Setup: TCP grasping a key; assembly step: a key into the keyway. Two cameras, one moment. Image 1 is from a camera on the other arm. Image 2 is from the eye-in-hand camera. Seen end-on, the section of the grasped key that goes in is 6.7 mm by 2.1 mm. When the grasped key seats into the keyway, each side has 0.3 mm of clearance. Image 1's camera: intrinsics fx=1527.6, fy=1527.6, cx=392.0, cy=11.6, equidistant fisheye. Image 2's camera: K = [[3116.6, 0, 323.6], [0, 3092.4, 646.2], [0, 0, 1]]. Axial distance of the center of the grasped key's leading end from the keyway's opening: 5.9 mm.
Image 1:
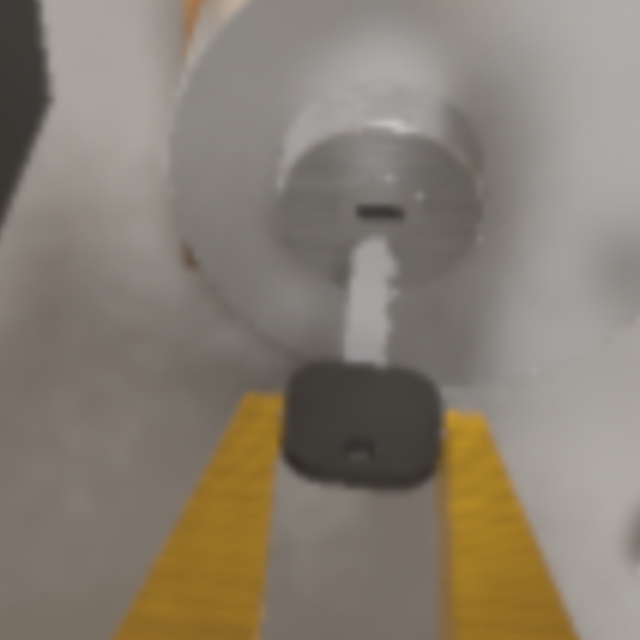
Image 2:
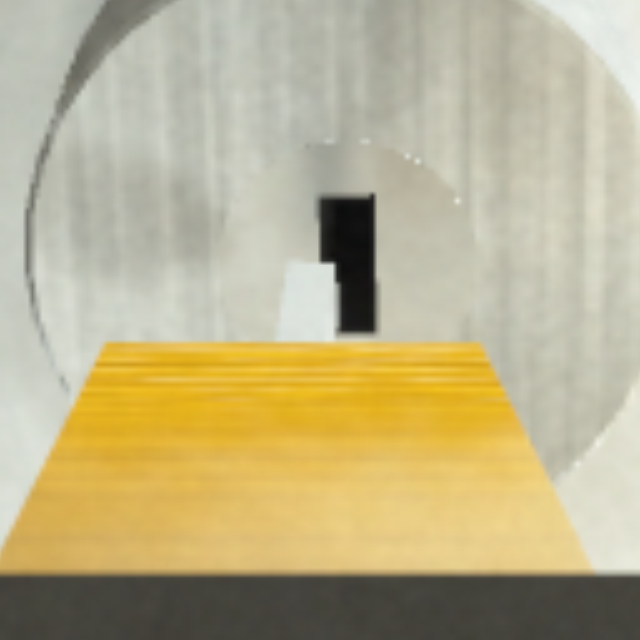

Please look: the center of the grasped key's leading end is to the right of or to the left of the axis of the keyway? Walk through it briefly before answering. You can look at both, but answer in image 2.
Leading end at (313, 308), keyway at (348, 265)
Gap along the axis ≈ 5.9 mm
Pushed straight in, it lands at (319, 263)
Its miss has a component of 29.0 px left
Scale that way ≈ 20.63 px/mm
Offset = 29.0 / 20.63 = 1.4 mm
Final answer: Left
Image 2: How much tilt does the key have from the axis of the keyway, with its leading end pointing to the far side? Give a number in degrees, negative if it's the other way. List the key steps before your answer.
Leading end at (313, 308)
10 mm back along its center line: (303, 385)
If it were straight, that would be at (304, 392)
The difference has a component of 6.5 px to the near side
At about 20.8 px/mm, that's 6.5 / 20.8 = 0.3 mm
Its back end leans asin(0.3 / 10) = 2° that way, so its leading end points to the far side
Final answer: 2
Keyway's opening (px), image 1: (380, 212)
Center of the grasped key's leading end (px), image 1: (378, 243)
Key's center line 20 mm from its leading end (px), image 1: (370, 330)
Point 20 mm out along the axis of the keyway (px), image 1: (377, 296)
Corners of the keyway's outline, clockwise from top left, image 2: (318, 195), (374, 194), (377, 334), (322, 335)
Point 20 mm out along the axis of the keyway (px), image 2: (332, 432)
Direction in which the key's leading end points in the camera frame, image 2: [0.04, -0.44, 0.90]
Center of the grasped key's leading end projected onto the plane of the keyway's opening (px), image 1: (378, 220)
